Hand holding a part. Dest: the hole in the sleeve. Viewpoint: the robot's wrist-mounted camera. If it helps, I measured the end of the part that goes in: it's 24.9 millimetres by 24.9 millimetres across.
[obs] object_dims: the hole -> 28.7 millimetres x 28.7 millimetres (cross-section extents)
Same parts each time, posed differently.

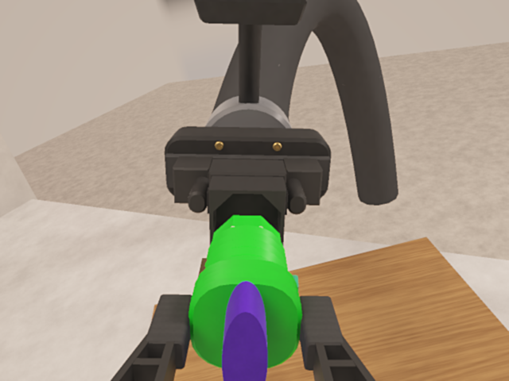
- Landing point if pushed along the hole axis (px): (246, 225)

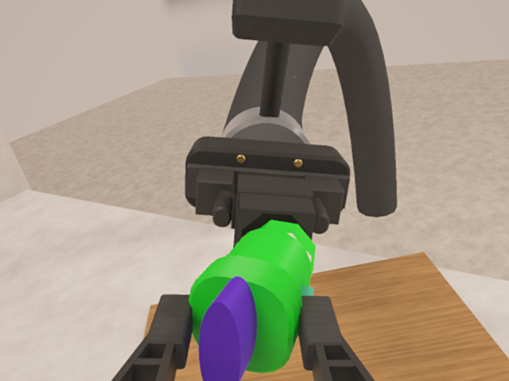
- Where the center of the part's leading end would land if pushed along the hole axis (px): (280, 230)
